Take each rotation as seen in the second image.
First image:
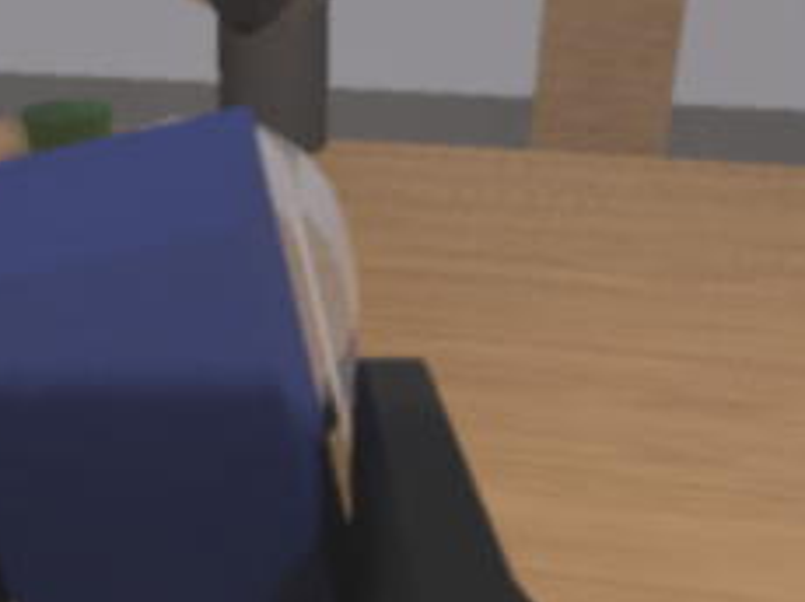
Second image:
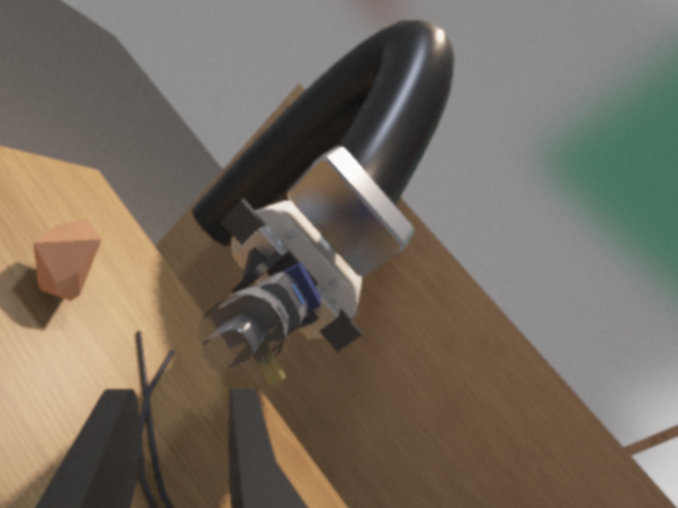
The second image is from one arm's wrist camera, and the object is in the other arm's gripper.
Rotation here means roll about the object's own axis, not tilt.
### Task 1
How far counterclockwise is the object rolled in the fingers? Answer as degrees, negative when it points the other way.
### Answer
-13
